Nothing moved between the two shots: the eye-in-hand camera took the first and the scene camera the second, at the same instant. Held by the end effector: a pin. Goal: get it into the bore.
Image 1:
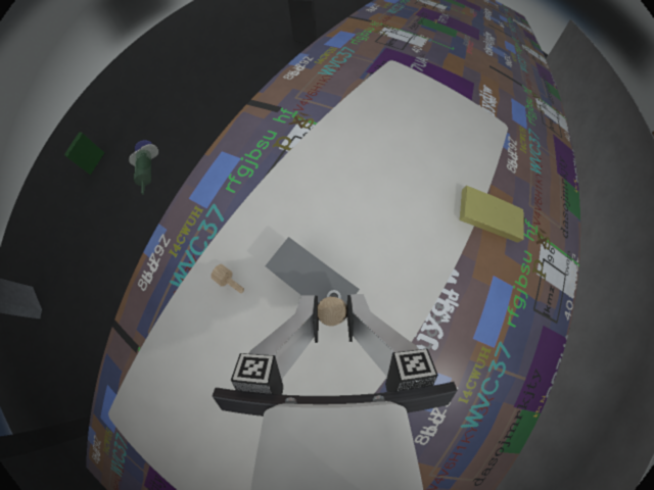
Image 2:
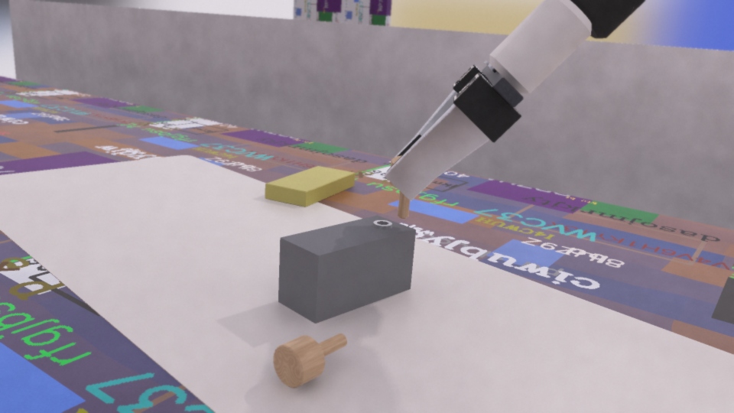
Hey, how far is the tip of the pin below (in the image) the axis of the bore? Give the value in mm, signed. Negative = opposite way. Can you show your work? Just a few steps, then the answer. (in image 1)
Bottom at (339, 310), bore at (333, 296)
Gap along the axis ≈ 3.5 mm
Pushed straight in, it lands at (339, 310)
Its miss has a component of 14.0 px toward the bottom of the picture
Scale that way ≈ 1.34 px/mm
Offset = 14.0 / 1.34 = 10.4 mm
Final answer: 10.4
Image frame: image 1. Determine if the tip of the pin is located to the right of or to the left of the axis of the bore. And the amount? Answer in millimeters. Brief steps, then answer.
Bottom at (339, 310), bore at (333, 296)
Gap along the axis ≈ 3.5 mm
Pushed straight in, it lands at (339, 310)
Its miss has a component of 5.4 px to the right
Scale that way ≈ 1.35 px/mm
Offset = 5.4 / 1.35 = 4.0 mm
Final answer: right, 4.0 mm
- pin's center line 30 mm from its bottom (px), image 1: (331, 311)
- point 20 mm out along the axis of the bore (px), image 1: (334, 295)
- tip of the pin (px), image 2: (402, 217)
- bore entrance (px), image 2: (382, 223)
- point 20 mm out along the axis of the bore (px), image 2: (385, 187)
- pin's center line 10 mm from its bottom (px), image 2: (404, 200)
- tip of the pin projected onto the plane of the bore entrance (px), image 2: (402, 223)
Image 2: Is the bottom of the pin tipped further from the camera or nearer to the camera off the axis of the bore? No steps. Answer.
further
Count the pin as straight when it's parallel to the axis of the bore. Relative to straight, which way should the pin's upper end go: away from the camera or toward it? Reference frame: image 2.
Its upper end should go away from the camera.
